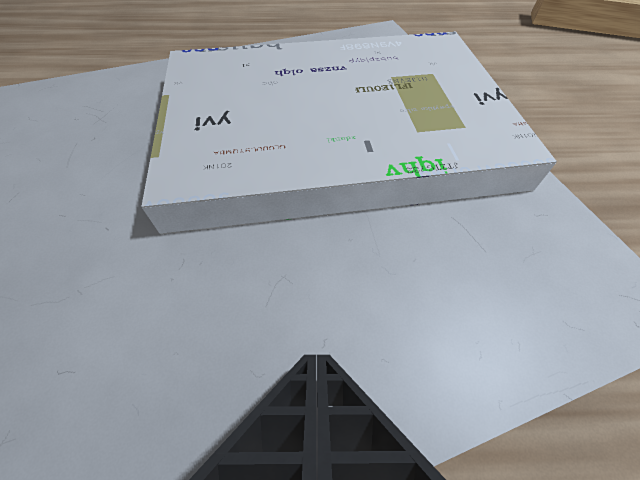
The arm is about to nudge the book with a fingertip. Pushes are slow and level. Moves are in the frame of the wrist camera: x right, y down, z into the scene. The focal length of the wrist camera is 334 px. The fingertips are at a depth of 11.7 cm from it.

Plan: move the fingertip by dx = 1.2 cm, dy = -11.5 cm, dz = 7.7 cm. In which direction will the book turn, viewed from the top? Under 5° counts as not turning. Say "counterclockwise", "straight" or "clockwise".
straight

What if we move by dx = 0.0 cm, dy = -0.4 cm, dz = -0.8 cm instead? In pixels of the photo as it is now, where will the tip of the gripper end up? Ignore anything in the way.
(316, 358)
